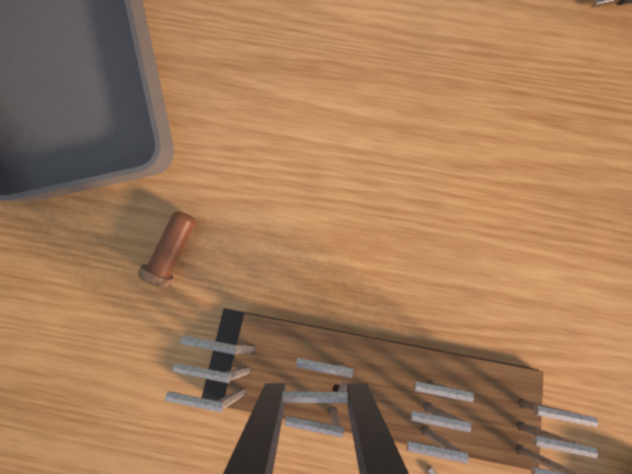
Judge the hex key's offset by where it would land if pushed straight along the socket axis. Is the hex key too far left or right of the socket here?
right

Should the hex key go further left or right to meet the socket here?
left

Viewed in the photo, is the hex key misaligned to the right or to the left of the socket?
Right

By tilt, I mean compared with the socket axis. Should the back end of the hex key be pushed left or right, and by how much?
Right, 5°

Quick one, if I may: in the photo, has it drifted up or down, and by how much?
Up, 2 mm

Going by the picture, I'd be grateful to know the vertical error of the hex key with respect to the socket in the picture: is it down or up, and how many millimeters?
Up, 2 mm
